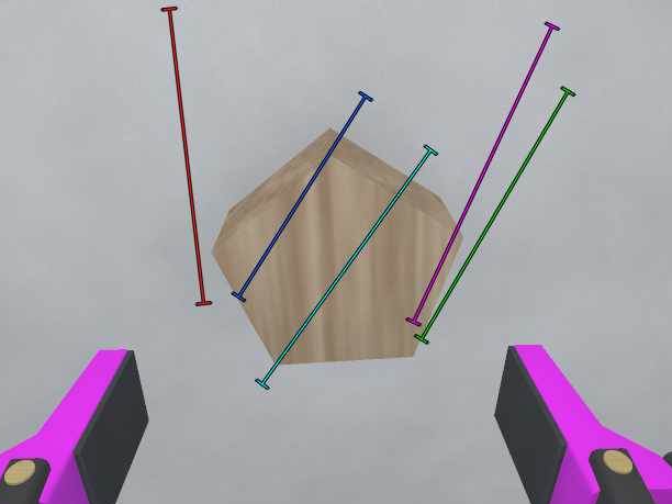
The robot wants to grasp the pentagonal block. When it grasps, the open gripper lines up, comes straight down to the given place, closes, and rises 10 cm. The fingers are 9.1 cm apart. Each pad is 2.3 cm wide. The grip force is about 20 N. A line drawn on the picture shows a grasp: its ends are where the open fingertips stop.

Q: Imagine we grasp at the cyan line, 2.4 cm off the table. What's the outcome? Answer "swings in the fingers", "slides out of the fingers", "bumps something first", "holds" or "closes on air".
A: holds
